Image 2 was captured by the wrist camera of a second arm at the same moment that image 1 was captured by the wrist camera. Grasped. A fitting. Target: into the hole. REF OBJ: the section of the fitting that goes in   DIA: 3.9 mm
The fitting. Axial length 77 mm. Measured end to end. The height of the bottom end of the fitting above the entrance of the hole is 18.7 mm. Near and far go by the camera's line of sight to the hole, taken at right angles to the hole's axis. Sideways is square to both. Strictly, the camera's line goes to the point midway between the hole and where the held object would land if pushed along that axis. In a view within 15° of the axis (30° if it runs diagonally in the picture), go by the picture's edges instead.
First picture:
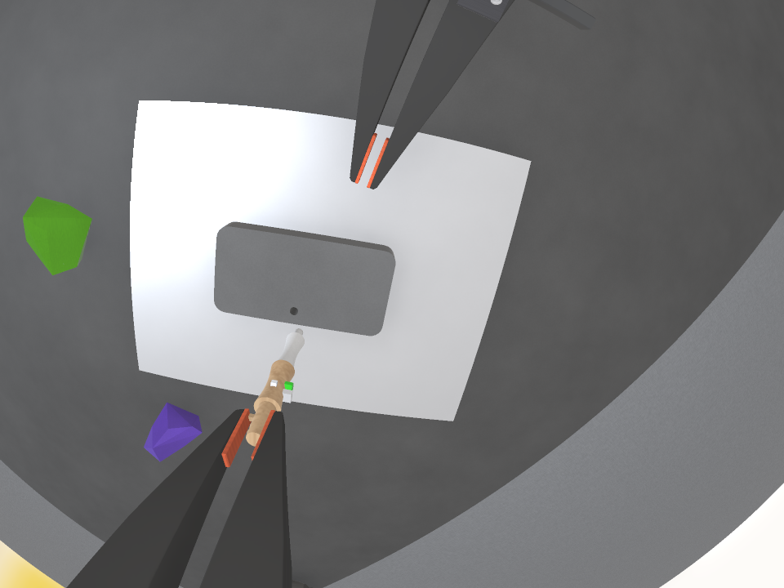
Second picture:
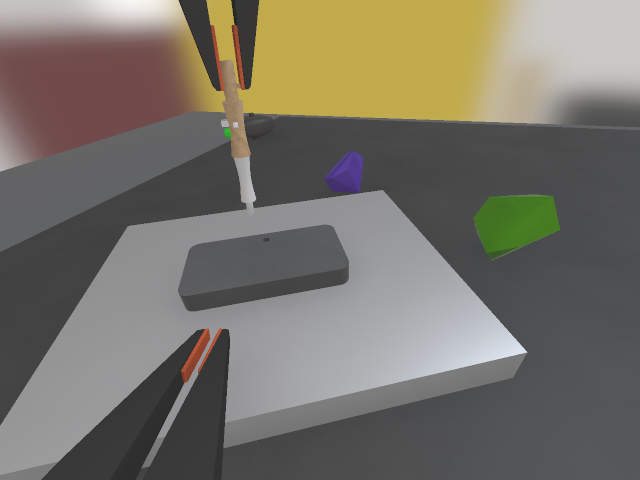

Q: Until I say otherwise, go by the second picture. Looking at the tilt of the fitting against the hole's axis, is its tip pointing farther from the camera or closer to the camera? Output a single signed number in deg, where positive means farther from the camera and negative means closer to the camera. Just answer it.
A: 1

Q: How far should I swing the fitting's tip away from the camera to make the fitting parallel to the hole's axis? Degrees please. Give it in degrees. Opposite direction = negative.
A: -1

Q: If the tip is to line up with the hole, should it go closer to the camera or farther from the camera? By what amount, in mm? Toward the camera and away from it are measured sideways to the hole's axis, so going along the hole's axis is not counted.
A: 1.6 mm closer
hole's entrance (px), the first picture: (293, 311)
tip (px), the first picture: (299, 331)
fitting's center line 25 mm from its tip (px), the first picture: (288, 357)
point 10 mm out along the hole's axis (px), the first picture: (290, 319)
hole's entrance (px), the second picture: (266, 239)
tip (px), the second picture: (251, 214)
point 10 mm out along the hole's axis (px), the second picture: (263, 226)
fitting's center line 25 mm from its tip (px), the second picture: (244, 173)
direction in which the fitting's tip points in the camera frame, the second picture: [0.01, 0.82, 0.57]
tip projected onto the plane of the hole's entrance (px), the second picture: (256, 240)
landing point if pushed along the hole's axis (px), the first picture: (304, 315)

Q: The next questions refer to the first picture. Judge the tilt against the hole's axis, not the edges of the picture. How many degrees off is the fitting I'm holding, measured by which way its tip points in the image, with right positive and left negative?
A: 3°

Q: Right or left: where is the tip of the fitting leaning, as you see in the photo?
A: right
